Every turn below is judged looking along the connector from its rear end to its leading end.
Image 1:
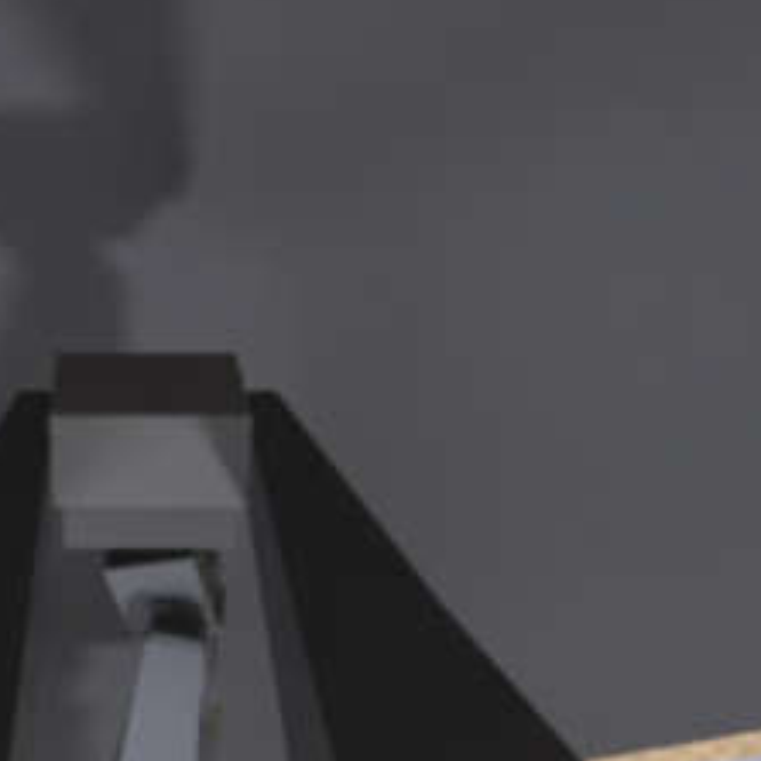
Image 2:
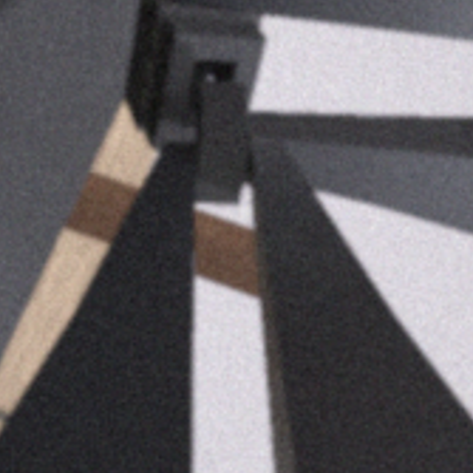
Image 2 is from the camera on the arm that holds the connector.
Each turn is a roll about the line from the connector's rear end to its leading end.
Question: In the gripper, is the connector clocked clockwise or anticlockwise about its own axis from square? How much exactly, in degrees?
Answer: clockwise, 5 degrees
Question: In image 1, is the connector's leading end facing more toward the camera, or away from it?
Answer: toward
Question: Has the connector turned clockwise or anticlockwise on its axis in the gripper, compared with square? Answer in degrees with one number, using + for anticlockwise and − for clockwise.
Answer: -5
